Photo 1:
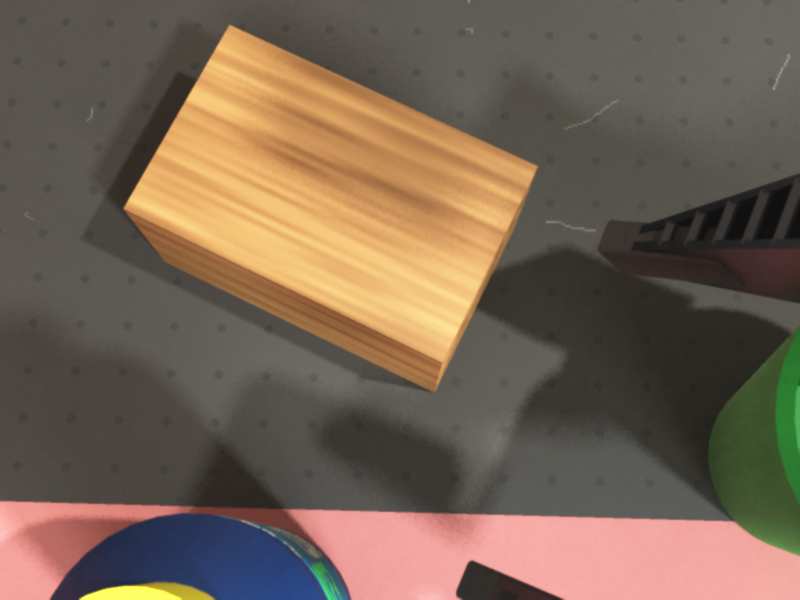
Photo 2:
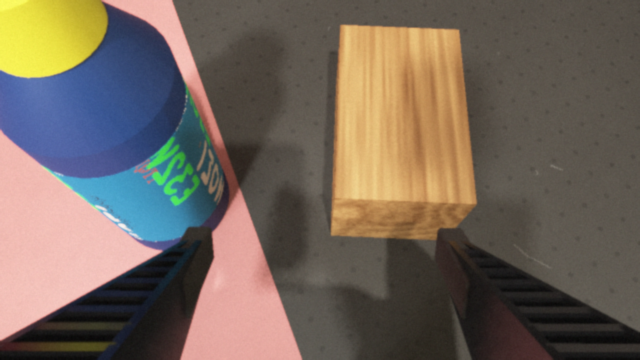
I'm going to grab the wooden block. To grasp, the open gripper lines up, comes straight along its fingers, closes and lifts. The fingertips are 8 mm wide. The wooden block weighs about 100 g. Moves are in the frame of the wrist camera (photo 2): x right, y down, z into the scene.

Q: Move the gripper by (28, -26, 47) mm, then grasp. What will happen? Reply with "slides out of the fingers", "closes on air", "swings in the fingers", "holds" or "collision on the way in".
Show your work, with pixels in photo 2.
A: Open fingertips: (314, 159) and (477, 160)
Their height above the table: 34 mm
Way in: clear.
The fingers overlap it by 18 mm from their tips.
Width at the pads: 49 mm
Once gripped, the pads press on it head-on.
Weight: about 100 g
Center of mass: (393, 134)
The pads can hold that.
Answer: holds

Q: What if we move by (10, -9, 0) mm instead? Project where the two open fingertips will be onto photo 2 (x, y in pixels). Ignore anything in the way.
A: (249, 211) and (471, 212)

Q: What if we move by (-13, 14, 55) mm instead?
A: (214, 258) and (369, 258)

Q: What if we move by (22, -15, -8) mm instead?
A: (290, 190) and (526, 191)

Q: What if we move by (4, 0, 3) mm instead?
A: (229, 241) and (445, 242)

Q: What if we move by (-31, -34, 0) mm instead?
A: (104, 123) and (326, 124)

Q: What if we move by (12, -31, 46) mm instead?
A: (272, 144) and (436, 145)
